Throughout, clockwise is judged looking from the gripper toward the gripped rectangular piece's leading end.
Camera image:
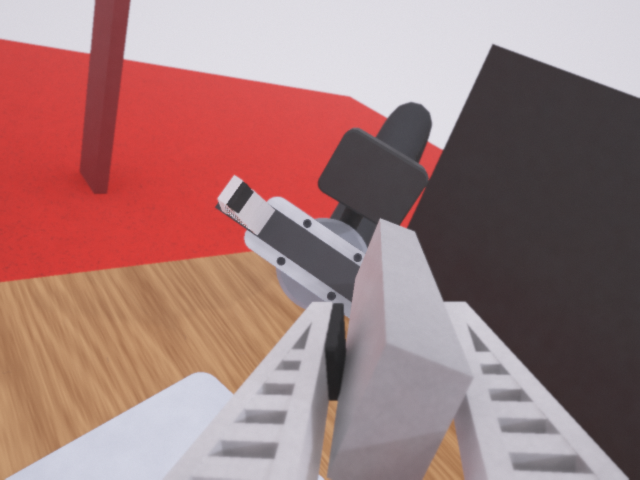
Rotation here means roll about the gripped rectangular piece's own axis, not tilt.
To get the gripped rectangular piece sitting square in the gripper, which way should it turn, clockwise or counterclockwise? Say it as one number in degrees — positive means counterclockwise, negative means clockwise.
23
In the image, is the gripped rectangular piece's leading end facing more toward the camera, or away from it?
away
